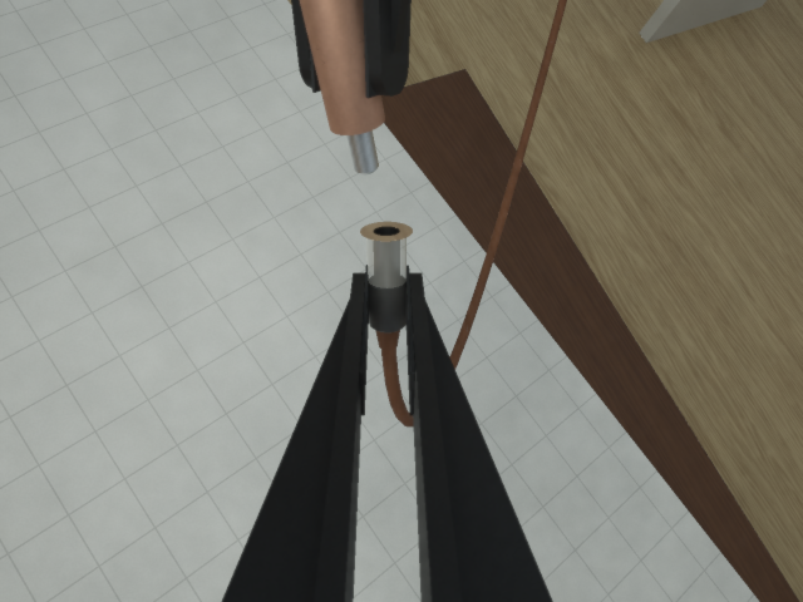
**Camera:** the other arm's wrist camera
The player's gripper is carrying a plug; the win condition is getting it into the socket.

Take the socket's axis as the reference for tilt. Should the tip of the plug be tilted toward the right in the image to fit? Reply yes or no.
no
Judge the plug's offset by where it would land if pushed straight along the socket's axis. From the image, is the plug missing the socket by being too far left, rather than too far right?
Yes
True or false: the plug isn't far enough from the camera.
False
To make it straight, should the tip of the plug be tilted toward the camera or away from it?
The tip should be tilted 10.2° toward the camera.
